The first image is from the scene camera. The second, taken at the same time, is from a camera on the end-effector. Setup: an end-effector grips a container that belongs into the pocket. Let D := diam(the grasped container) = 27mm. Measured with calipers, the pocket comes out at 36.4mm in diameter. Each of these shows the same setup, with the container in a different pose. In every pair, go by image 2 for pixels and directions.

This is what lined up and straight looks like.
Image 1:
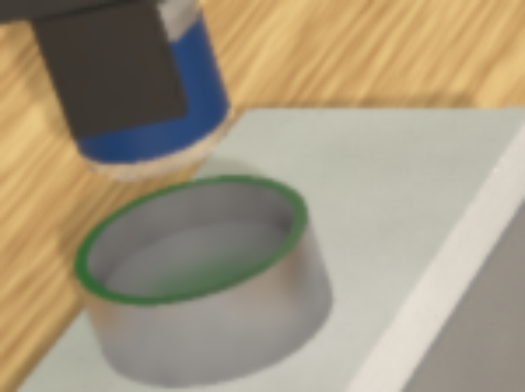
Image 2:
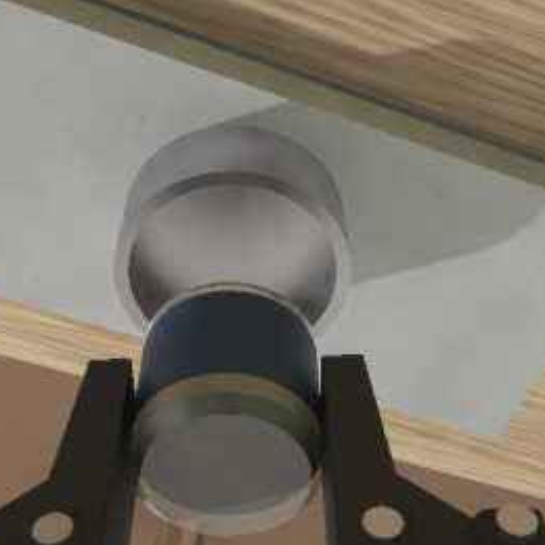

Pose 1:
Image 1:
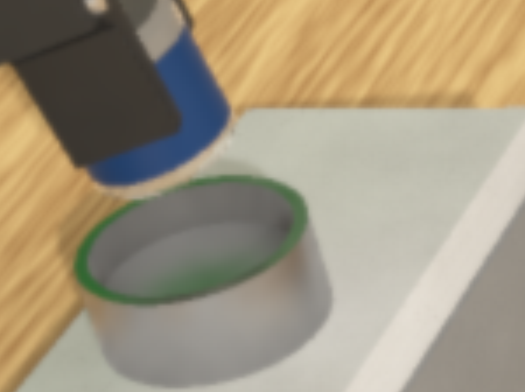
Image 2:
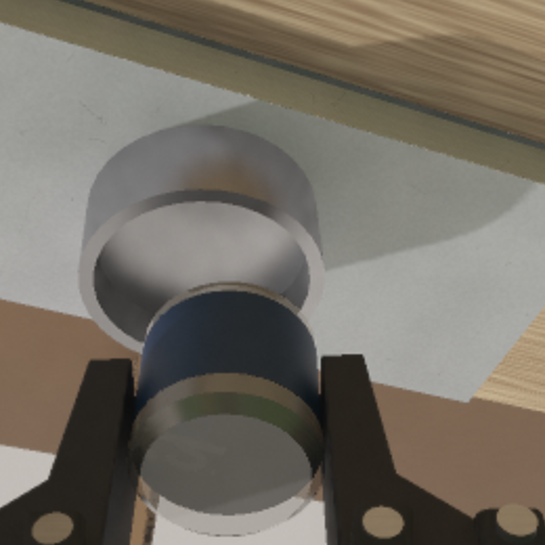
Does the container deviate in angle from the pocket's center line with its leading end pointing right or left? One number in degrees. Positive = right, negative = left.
+2
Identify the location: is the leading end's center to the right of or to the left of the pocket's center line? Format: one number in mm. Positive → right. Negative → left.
+4
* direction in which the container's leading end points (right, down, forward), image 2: [-0.01, -0.53, 0.85]
